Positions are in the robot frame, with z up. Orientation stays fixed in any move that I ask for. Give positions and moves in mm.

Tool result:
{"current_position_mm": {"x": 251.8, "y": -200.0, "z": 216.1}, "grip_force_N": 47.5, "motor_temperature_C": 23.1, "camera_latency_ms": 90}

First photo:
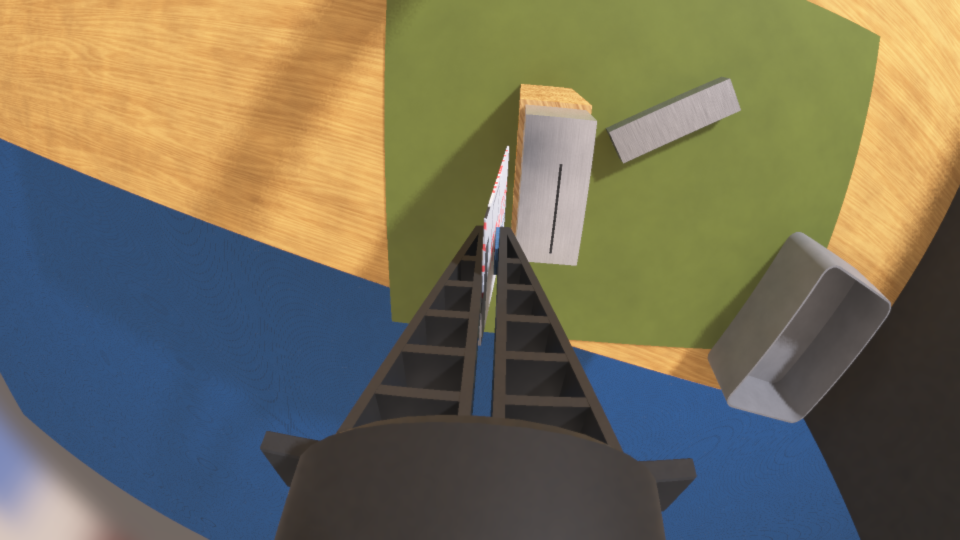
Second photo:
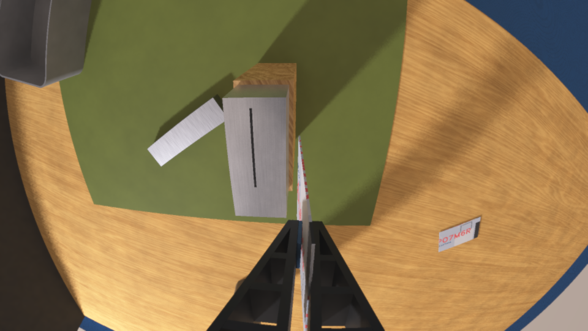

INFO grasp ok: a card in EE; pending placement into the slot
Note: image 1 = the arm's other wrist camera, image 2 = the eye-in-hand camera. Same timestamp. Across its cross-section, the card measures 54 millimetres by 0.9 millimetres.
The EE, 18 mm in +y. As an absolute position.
{"x": 251.8, "y": -182.0, "z": 216.1}
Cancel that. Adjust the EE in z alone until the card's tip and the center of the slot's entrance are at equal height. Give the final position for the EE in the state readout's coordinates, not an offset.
{"x": 251.8, "y": -200.0, "z": 202.5}
